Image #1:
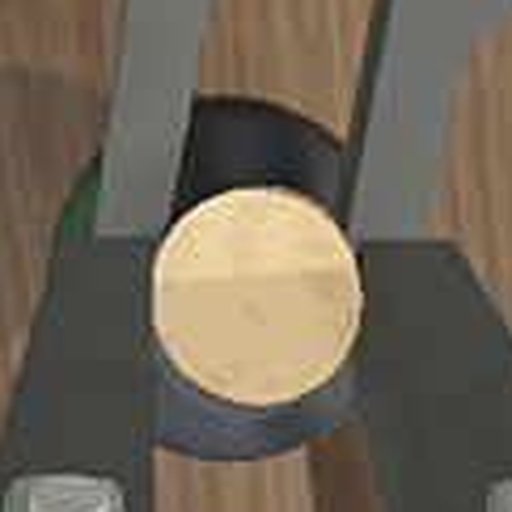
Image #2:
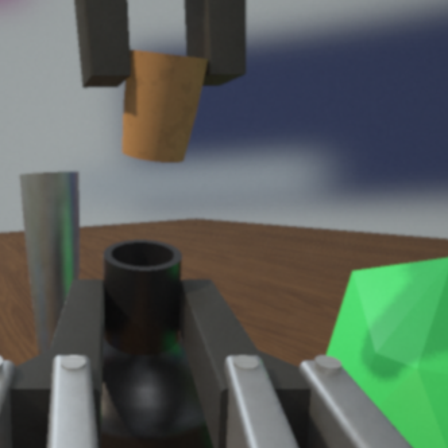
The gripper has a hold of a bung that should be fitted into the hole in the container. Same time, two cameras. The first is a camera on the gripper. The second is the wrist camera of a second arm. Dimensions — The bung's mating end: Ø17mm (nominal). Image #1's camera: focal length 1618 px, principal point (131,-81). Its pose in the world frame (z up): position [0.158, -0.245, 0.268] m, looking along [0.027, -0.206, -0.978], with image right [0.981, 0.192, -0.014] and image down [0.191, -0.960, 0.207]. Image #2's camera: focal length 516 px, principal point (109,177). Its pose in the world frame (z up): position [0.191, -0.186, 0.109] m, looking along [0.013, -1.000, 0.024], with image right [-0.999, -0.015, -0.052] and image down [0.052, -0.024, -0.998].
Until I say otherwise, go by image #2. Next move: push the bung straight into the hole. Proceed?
No. Tilt the bung's rear end 7 deg left, pivoting on its leading end. Move the bung 2.1 mm left and 11.8 mm farther from the camera. Then push it straight in.
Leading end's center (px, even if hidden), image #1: (269,261)
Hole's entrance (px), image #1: (242,328)
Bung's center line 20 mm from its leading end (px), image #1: (257,290)
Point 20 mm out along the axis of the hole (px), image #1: (253,362)
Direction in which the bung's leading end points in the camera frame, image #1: [0.14, 0.08, 0.99]
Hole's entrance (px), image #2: (142,253)
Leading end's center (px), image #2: (152,155)
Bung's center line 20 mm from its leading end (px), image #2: (165,69)
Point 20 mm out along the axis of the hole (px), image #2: (143,183)
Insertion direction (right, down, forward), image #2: [0.00, 0.97, 0.25]
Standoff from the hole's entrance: 29.9 mm
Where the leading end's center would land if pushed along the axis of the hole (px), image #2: (150,272)
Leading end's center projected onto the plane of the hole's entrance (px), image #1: (251,226)
